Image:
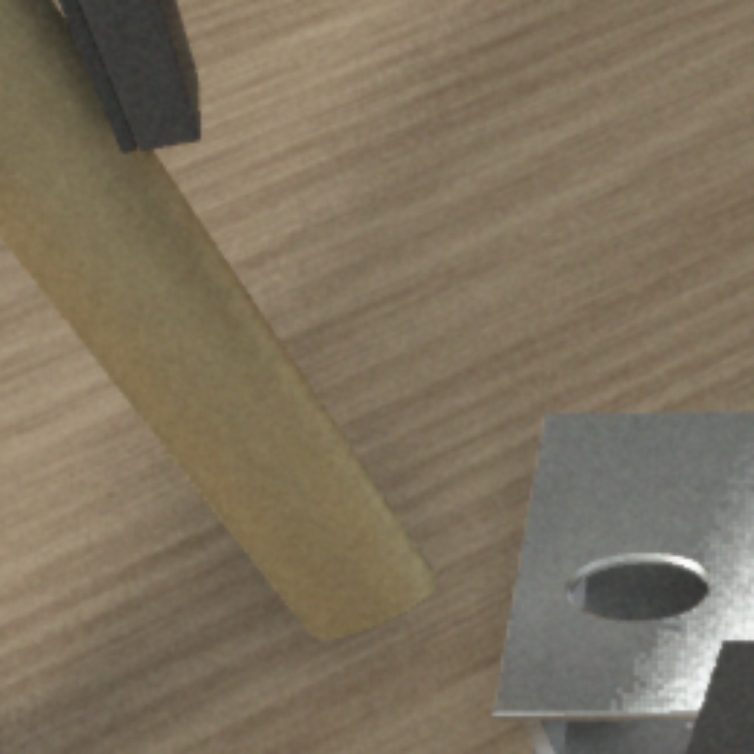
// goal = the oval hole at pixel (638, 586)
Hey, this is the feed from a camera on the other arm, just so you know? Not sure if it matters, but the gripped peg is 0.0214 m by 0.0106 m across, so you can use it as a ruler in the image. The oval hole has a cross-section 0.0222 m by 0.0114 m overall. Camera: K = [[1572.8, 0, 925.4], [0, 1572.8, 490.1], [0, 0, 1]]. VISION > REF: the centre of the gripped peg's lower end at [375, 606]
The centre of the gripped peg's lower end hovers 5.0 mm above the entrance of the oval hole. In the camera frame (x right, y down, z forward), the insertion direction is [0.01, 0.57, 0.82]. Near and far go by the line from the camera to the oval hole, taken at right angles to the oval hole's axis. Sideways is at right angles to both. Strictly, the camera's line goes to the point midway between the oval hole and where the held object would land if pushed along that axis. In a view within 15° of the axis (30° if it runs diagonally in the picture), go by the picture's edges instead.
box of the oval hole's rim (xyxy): [570, 557, 706, 617]
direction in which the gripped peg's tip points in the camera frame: [0.23, 0.70, 0.68]
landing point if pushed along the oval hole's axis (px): [384, 622]
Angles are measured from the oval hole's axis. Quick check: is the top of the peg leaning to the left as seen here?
Yes.
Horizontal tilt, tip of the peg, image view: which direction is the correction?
Left
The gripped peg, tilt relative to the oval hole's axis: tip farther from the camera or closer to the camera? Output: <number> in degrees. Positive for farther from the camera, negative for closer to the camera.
-15
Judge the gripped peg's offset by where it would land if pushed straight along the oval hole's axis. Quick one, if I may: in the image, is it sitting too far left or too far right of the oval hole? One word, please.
left
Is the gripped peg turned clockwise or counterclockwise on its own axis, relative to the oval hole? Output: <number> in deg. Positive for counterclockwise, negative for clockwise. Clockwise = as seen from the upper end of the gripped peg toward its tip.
+20
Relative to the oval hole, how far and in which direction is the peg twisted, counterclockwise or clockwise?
It's twisted 20° counterclockwise.
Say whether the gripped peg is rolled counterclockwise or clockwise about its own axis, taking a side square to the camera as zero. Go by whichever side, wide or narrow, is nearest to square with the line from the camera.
clockwise
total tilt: 17°
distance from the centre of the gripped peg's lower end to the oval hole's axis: 40 mm
